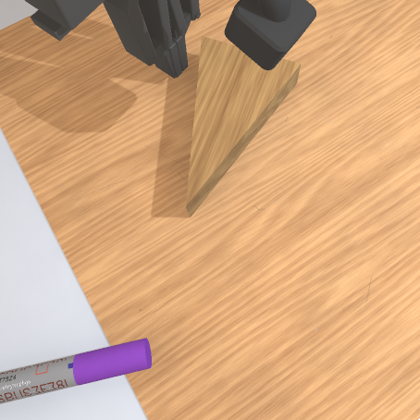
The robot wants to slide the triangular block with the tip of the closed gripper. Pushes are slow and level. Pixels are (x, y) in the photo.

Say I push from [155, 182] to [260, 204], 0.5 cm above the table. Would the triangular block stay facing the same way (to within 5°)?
No.
